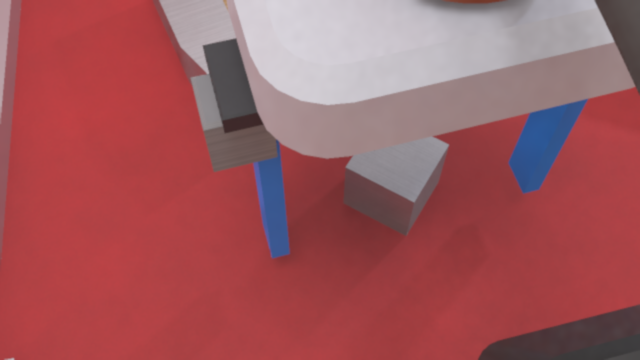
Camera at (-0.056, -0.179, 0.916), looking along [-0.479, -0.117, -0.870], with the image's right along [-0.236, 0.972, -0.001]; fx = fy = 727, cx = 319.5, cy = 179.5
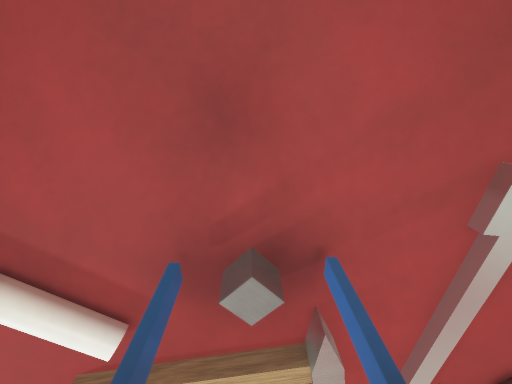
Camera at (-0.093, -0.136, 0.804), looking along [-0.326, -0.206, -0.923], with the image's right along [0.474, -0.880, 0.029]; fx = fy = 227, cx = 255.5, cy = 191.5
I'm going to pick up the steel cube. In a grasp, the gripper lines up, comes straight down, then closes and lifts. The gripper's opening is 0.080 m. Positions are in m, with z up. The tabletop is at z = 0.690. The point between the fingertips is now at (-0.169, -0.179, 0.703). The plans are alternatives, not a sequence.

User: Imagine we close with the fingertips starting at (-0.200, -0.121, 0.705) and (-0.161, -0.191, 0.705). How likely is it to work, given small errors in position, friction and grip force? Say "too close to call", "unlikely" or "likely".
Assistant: unlikely

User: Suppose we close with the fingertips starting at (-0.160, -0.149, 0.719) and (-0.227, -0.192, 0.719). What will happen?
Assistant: The fingers miss it, and close on air.

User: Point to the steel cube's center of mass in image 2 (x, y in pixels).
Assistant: (251, 285)
